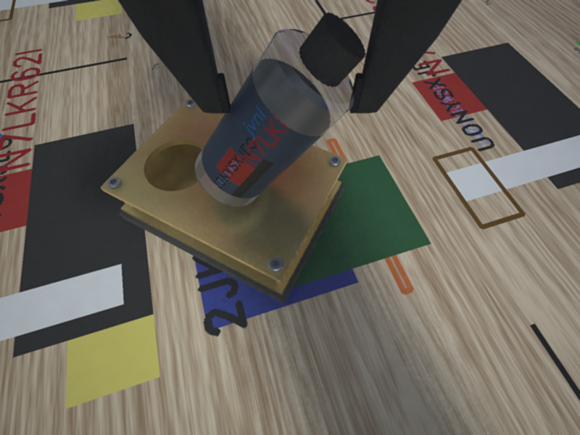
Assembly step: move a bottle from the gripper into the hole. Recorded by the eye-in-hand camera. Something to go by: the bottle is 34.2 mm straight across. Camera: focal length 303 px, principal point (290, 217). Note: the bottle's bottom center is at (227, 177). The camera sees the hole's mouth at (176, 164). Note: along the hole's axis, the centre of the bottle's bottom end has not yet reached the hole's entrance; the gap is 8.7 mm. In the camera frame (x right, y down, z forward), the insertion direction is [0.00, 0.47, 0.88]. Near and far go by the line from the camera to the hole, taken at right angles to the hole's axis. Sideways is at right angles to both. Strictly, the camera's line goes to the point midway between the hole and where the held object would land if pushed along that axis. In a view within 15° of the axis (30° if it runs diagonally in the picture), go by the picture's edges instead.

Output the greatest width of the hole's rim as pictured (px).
67 px
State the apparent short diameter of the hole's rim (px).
49 px
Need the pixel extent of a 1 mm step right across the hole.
1.9
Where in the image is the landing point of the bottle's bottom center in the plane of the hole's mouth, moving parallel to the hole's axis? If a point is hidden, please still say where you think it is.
(230, 187)
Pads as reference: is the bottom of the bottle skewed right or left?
Left
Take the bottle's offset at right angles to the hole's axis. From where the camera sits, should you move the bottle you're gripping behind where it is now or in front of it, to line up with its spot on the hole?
Behind
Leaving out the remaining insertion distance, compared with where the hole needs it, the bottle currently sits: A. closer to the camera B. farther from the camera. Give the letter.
A
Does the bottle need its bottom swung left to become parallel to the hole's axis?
No
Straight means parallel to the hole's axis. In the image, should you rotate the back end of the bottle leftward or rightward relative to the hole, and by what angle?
Leftward, 31°
